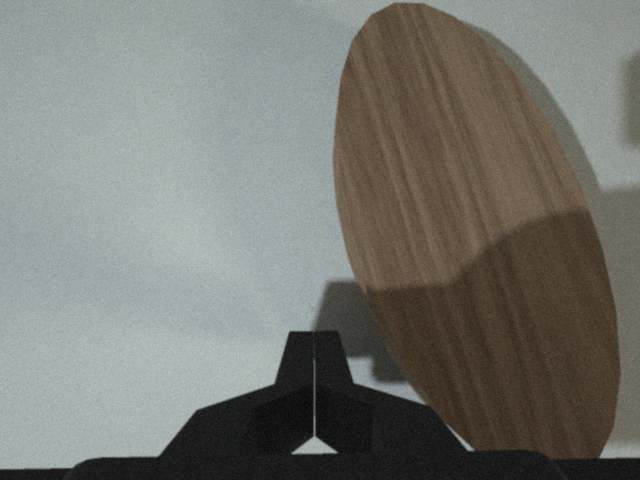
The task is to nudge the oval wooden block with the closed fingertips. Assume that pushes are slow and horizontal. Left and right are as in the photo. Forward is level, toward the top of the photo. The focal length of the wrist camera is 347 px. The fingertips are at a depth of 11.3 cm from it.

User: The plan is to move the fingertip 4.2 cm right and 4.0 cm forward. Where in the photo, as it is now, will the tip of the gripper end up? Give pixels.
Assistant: [436, 234]

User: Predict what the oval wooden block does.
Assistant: It slides along with almost no turn.

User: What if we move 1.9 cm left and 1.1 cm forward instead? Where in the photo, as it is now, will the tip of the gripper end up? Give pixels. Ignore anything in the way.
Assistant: [255, 320]

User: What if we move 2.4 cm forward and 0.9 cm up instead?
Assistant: [314, 277]
